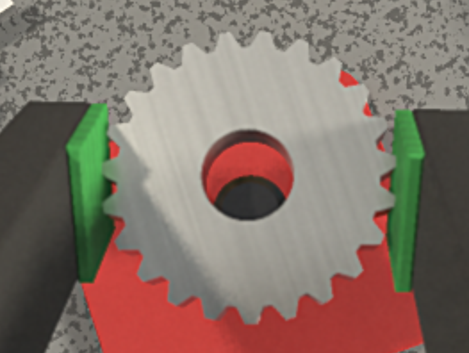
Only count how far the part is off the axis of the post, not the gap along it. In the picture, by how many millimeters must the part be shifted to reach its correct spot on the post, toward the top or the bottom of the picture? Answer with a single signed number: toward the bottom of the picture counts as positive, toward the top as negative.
+4 mm
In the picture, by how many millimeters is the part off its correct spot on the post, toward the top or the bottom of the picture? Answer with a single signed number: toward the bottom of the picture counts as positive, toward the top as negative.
-4 mm
